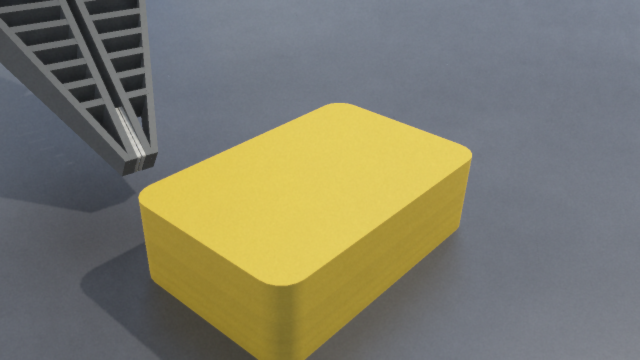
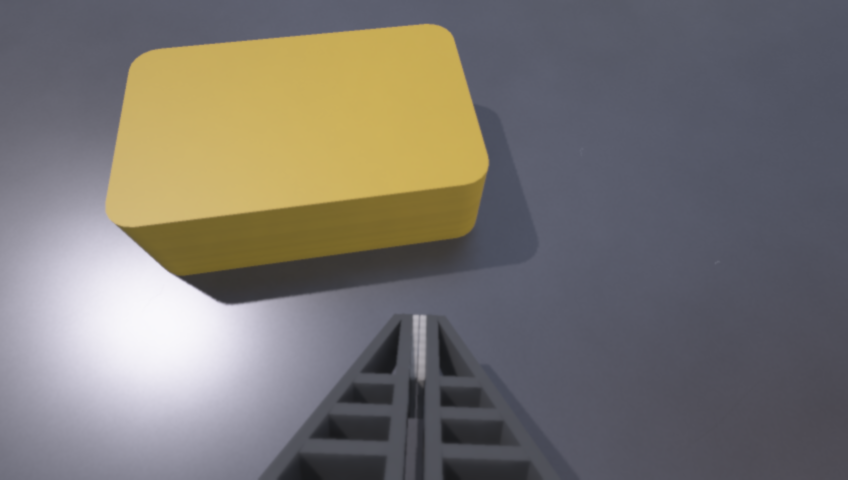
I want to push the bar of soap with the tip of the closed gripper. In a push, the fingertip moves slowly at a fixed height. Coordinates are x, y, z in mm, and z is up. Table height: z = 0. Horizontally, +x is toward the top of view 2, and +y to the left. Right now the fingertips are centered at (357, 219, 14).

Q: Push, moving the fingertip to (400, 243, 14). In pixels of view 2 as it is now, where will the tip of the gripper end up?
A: (331, 176)

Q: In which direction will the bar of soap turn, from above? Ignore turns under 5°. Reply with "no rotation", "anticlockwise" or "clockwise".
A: no rotation

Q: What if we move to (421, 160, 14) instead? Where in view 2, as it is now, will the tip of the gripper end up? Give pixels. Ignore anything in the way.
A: (623, 118)

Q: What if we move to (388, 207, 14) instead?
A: (465, 215)

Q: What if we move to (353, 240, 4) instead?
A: (329, 363)
